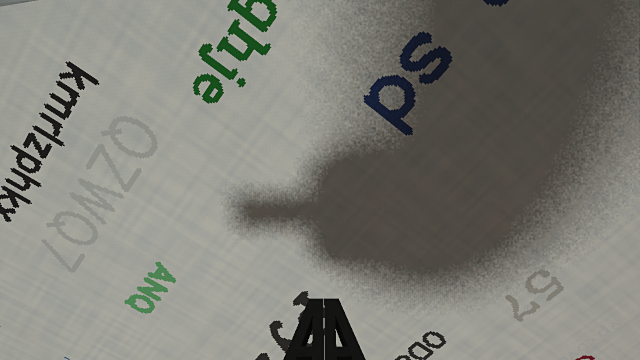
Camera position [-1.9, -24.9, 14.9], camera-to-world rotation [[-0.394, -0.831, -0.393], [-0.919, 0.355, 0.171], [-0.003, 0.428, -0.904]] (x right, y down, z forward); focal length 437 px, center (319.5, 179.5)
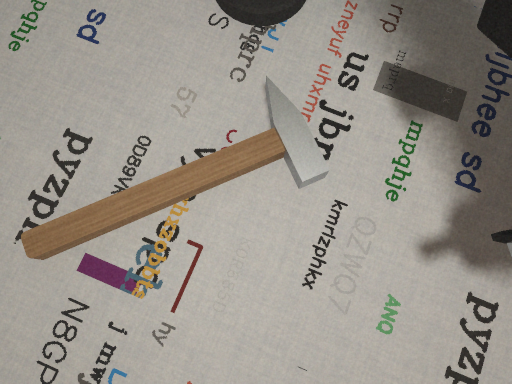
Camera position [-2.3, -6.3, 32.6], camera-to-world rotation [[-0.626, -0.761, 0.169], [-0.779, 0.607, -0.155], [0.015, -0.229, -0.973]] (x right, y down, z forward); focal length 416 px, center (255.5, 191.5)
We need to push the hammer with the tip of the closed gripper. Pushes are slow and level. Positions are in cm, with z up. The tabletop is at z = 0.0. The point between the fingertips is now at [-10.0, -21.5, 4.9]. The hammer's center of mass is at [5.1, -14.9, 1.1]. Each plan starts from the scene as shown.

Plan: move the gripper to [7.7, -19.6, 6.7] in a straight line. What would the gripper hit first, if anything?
Nothing

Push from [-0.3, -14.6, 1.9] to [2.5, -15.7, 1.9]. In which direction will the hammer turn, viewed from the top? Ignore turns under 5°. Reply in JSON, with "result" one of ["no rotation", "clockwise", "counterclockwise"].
{"result": "counterclockwise"}

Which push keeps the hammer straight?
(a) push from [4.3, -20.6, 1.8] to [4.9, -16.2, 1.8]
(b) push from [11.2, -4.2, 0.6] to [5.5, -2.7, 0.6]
(a)

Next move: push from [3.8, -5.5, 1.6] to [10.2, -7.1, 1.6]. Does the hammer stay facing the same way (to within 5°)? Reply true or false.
false

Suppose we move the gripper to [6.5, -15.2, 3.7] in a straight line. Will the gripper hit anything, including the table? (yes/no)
no

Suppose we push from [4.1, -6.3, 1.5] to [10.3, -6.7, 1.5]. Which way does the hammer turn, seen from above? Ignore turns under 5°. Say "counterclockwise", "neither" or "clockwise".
clockwise
